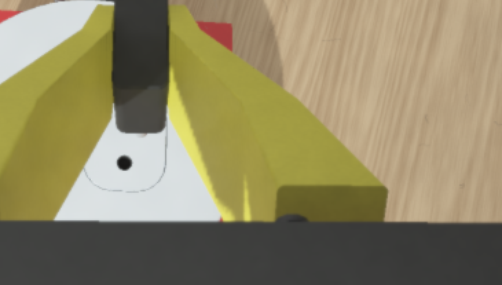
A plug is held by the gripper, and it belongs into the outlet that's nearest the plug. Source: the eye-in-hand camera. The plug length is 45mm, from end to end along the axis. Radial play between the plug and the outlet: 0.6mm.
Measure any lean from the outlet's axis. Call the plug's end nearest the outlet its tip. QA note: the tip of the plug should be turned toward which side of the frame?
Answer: Left

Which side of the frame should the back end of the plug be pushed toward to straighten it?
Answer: Right

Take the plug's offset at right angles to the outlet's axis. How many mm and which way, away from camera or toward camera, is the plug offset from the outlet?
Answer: 5.8 mm toward the camera.

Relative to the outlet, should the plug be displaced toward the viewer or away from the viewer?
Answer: Away from the viewer

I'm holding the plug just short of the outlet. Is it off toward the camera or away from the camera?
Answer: It's off toward the camera.

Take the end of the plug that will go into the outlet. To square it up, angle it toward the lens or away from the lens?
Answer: Away from the lens

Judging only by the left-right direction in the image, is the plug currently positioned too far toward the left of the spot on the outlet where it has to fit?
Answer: No

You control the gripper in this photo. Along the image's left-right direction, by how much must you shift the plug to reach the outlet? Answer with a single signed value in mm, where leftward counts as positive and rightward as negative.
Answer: +4.3 mm
